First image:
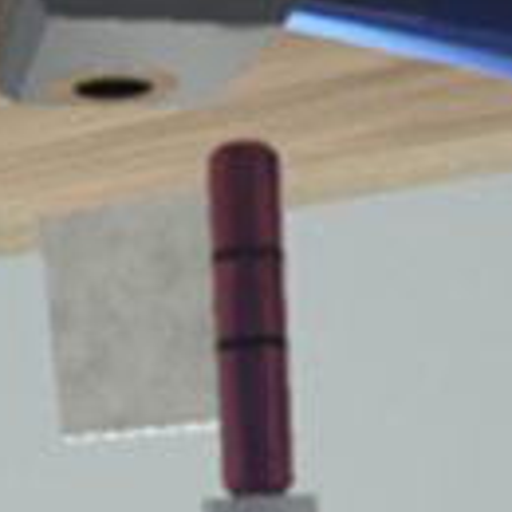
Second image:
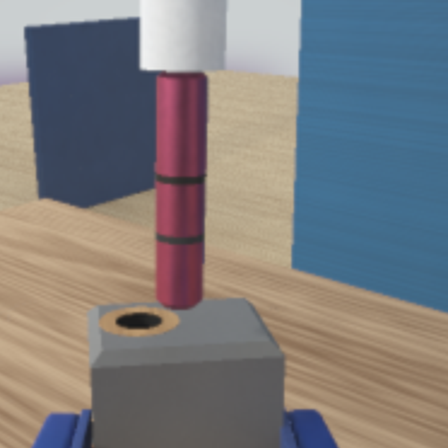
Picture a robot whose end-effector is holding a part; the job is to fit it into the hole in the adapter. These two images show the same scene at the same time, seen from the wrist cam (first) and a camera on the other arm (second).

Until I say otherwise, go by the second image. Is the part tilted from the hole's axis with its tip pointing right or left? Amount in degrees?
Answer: 1° left
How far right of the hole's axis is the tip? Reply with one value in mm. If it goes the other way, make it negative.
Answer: 5.6
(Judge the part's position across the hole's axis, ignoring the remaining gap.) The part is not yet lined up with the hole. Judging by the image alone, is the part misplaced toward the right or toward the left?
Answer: Toward the right
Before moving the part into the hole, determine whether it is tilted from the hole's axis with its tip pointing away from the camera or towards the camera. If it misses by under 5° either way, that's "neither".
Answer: neither
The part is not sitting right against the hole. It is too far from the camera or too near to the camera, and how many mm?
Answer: Too near to the camera, by 9.7 mm.
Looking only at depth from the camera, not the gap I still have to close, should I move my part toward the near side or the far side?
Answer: Toward the far side.
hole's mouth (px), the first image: x=112, y=88
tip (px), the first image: x=242, y=146
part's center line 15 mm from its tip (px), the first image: x=250, y=322
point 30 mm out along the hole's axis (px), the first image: x=129, y=433
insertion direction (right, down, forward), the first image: [-0.05, -1.00, -0.07]
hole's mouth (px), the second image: x=139, y=321
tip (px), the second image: x=179, y=304
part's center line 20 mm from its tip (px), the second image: x=181, y=152
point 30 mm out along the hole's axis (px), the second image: x=133, y=111
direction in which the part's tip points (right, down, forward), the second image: [-0.01, 0.95, 0.31]
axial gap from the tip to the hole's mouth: 6.0 mm
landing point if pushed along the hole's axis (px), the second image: x=179, y=346
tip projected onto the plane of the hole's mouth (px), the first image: x=239, y=75
